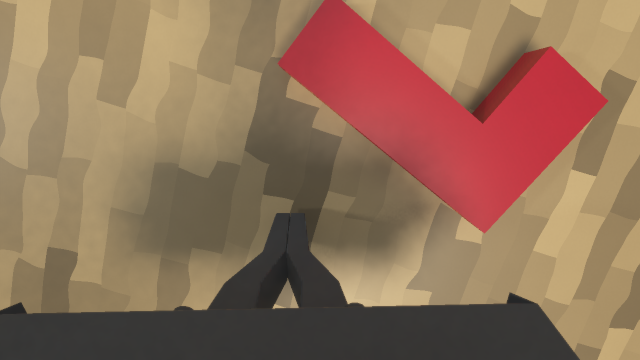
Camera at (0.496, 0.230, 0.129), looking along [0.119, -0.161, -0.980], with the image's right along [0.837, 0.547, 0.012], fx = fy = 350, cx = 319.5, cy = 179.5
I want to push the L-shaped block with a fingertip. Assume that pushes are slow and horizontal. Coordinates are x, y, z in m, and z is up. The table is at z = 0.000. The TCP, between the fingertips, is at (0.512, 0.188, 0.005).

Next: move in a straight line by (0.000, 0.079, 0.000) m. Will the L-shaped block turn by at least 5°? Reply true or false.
true

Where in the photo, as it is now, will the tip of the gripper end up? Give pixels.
(417, 37)

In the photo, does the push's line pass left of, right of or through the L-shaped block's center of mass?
Left of it
